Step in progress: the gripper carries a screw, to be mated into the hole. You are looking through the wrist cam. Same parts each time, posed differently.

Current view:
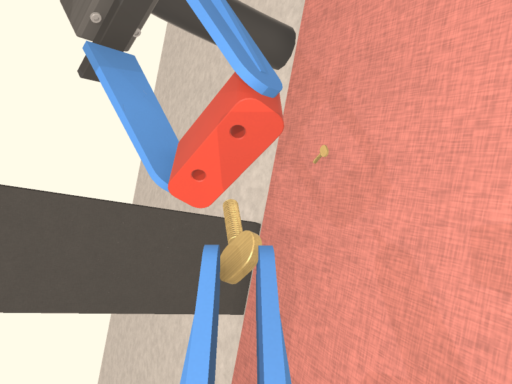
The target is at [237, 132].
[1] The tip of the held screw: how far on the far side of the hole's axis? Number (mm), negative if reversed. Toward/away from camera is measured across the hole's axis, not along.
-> 11.6
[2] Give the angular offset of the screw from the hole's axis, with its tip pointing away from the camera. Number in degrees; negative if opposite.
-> 0.6
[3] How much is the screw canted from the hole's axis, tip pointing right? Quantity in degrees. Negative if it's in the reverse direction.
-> -8.0
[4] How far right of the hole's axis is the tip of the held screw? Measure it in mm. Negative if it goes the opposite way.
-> -1.6
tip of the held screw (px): [230, 204]
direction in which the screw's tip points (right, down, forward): [-0.16, -0.64, 0.75]
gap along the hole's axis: 24.8 mm

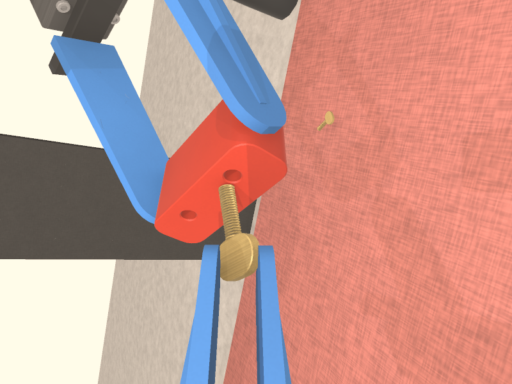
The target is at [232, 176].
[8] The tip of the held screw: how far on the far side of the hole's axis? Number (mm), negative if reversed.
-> 3.8
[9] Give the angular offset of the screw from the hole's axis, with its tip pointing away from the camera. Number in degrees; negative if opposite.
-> -14.3
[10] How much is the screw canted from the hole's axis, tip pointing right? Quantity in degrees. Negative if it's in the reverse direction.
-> -10.2
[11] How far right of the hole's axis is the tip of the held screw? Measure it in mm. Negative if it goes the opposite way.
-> -1.7
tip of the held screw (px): [226, 187]
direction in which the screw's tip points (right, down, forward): [-0.17, -0.89, 0.42]
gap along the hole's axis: 1.2 mm

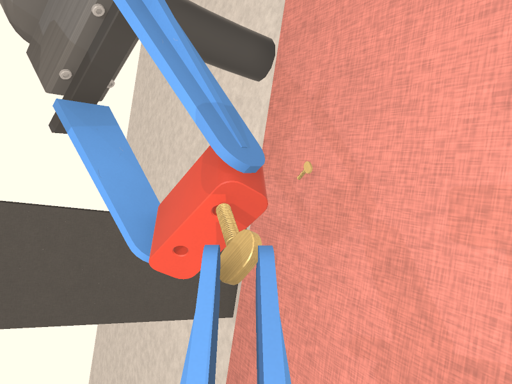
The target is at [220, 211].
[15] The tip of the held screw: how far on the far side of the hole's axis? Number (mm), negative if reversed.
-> -4.2
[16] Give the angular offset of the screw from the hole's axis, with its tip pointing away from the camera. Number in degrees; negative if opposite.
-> 5.3
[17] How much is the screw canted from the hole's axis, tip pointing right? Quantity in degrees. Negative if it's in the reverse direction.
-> -10.8
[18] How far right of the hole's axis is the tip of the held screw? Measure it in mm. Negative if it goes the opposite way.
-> 1.0
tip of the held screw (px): [223, 208]
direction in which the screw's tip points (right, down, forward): [-0.26, -0.58, 0.77]
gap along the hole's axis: 3.1 mm

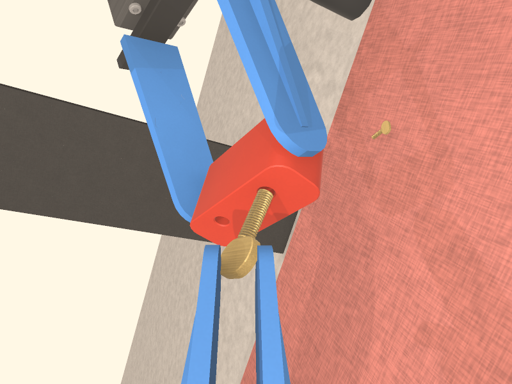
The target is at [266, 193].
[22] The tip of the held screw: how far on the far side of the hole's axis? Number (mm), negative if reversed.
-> -1.2
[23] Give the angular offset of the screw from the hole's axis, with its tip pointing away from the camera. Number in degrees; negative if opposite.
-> -10.6
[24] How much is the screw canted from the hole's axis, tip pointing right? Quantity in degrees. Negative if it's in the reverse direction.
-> 10.9
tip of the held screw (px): [265, 193]
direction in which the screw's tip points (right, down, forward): [0.37, -0.81, 0.45]
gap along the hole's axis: 1.1 mm

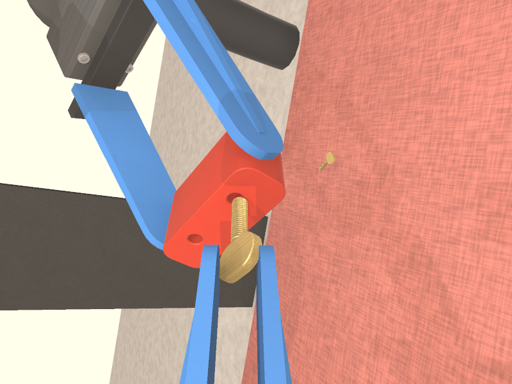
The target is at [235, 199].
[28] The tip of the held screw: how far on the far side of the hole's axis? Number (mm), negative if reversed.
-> -0.3
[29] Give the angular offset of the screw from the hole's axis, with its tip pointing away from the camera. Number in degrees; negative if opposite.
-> 0.0
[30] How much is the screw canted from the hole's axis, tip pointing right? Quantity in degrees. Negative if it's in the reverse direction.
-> 0.0
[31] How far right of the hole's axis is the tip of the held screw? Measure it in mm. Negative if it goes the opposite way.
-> 1.4
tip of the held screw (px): [239, 202]
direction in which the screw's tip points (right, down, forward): [-0.02, -0.68, 0.73]
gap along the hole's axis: 1.5 mm
